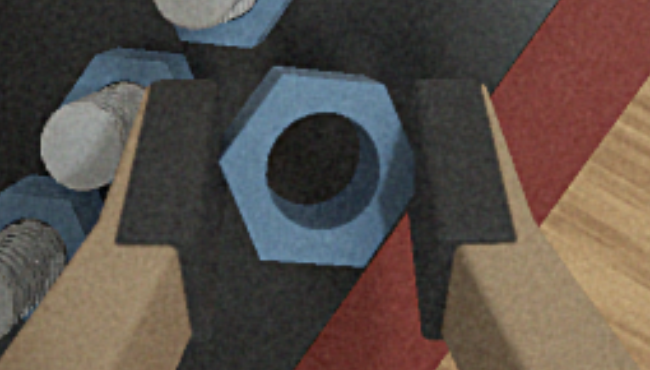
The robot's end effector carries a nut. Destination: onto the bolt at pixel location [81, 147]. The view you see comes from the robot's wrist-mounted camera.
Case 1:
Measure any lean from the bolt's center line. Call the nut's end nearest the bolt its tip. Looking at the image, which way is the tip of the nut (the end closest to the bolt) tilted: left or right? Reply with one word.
left
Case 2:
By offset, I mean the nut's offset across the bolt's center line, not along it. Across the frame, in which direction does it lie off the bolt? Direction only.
right
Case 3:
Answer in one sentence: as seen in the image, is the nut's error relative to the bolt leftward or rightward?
Its error is rightward.
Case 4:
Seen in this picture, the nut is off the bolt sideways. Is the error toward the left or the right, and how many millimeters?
Toward the right, 42 mm
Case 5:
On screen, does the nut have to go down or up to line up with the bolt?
Down
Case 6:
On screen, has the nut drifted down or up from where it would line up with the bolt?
Up
